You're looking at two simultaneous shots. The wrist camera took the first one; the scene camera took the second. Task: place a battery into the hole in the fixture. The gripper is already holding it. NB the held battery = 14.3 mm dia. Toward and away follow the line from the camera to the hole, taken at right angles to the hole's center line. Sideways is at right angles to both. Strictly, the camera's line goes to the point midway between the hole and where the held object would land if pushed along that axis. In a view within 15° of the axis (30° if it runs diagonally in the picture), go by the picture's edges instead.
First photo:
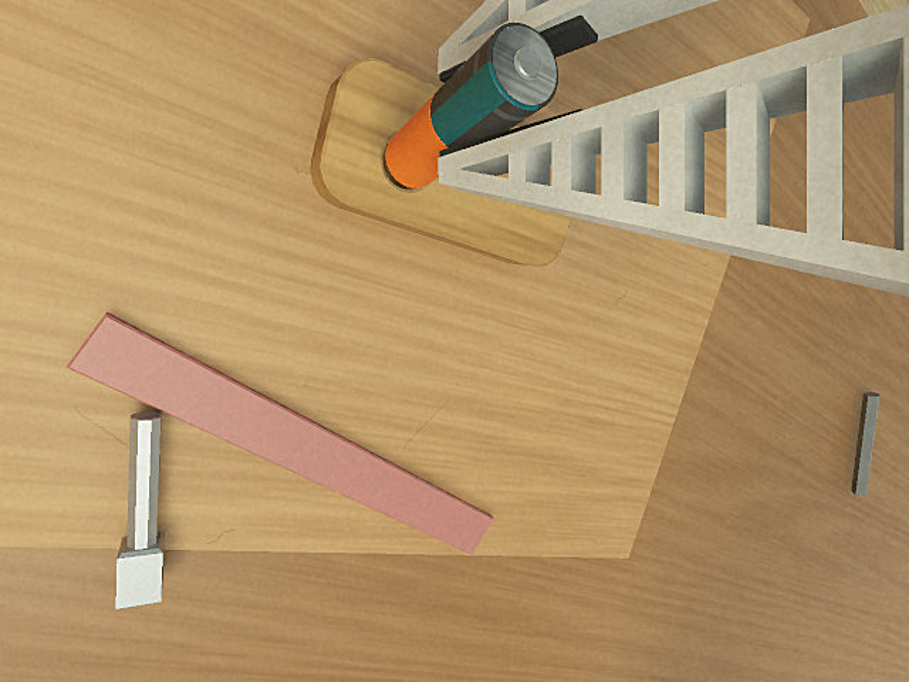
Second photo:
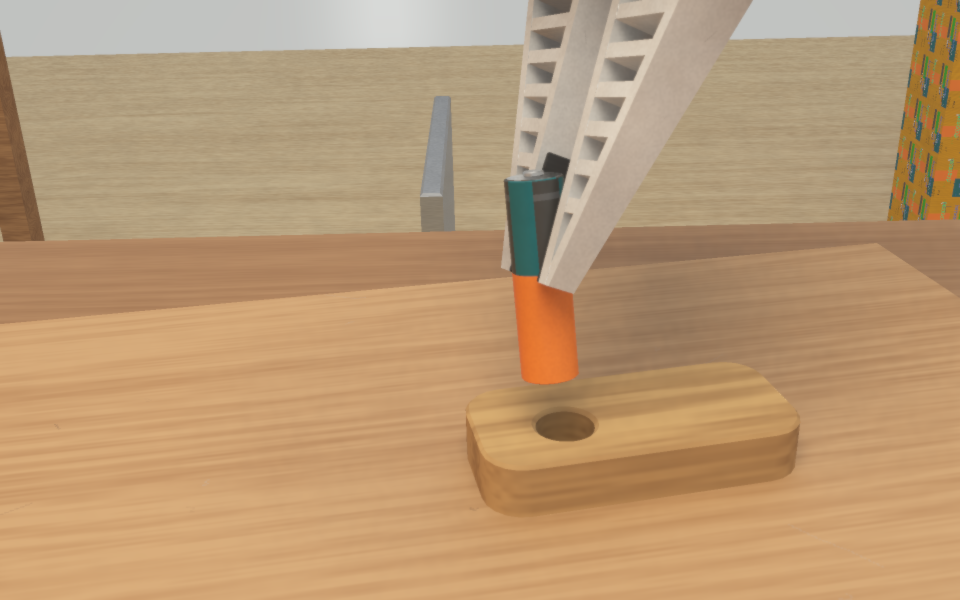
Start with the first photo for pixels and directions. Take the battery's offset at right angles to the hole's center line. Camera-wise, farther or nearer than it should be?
Nearer
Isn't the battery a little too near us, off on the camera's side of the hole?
Yes
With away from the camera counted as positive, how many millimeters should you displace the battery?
6.0 mm
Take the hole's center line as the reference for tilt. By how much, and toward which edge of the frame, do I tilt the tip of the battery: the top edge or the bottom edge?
11° toward the top edge
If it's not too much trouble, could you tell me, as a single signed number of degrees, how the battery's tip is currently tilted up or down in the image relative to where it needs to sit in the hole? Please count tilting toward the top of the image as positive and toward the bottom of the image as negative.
-11°
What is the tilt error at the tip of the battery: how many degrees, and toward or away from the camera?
5° toward the camera
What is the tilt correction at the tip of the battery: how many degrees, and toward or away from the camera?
5° away from the camera
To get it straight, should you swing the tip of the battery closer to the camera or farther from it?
farther
